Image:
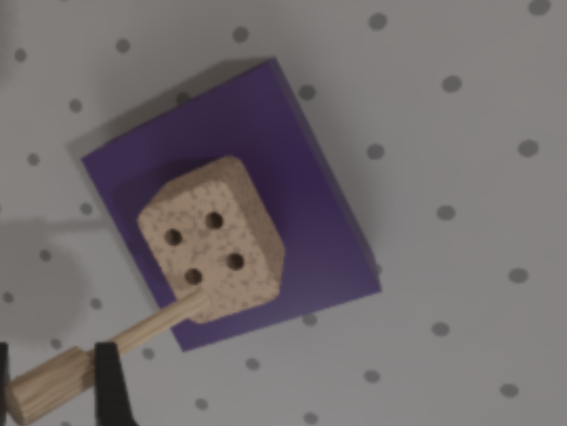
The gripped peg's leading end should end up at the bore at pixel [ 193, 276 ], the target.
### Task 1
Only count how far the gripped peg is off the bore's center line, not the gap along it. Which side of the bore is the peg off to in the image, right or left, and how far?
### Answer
Right, 5.0 mm
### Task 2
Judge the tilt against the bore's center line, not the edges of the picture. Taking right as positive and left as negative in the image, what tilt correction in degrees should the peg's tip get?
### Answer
-27°
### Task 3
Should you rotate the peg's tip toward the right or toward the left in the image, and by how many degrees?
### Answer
Toward the left, 27°
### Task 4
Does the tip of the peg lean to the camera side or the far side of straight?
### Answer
It leans to the camera side, by 19°.
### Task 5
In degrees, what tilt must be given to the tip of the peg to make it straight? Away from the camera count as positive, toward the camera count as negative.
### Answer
+19°
